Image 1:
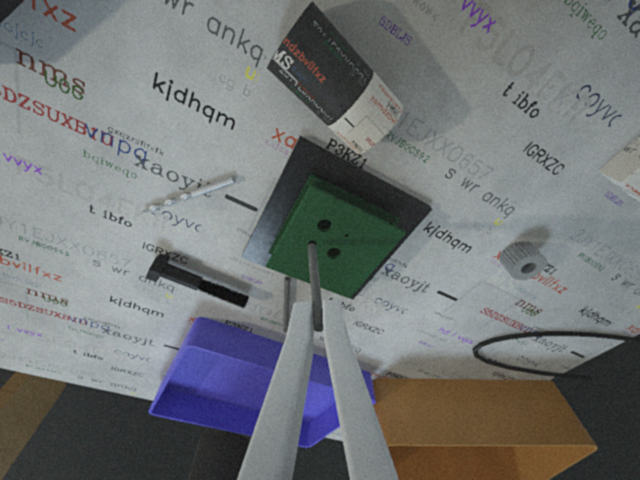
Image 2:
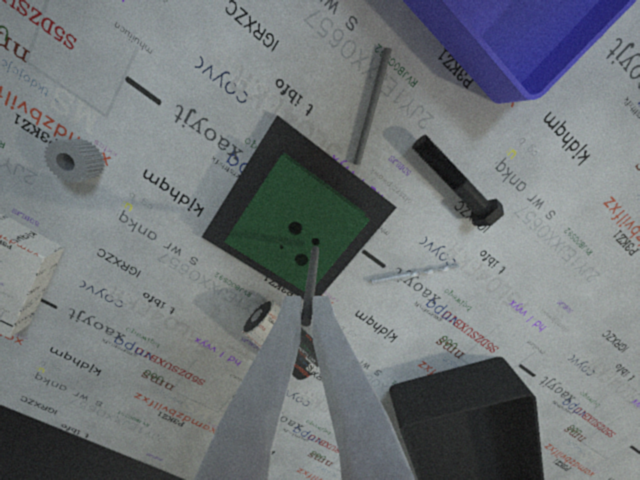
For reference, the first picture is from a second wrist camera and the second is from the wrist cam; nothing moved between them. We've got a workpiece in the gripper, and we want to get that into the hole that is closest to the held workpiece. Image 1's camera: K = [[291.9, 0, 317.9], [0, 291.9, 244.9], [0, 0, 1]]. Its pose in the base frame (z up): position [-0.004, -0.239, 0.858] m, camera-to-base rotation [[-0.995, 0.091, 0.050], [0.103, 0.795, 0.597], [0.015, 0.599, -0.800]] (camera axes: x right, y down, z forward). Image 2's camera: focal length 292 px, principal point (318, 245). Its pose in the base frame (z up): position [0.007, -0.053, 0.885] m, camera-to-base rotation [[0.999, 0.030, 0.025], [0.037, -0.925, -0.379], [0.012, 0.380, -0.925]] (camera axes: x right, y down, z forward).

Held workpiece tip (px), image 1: (311, 246)
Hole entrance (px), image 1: (312, 244)
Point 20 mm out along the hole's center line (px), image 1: (312, 264)
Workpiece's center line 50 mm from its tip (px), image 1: (316, 299)
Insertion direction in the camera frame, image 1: [-0.01, -0.60, 0.80]
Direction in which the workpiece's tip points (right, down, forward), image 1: [-0.07, -0.51, 0.86]
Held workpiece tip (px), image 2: (315, 249)
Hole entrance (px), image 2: (315, 242)
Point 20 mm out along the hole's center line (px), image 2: (315, 254)
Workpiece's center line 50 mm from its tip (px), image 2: (309, 296)
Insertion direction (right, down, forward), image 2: [-0.01, -0.38, 0.93]
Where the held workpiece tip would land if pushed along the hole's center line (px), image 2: (315, 245)
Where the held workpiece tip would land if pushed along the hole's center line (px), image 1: (311, 241)
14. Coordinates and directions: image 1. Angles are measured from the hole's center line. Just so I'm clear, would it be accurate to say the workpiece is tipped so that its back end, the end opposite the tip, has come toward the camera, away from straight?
Yes
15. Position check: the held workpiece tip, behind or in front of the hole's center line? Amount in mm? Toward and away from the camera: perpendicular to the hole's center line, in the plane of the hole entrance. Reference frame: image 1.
In front, 2.7 mm
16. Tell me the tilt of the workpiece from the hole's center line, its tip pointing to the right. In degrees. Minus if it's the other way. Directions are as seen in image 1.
-3
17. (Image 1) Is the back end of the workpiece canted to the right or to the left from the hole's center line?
Right
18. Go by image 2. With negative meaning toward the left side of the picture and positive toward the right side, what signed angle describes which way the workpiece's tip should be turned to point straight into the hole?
-4°
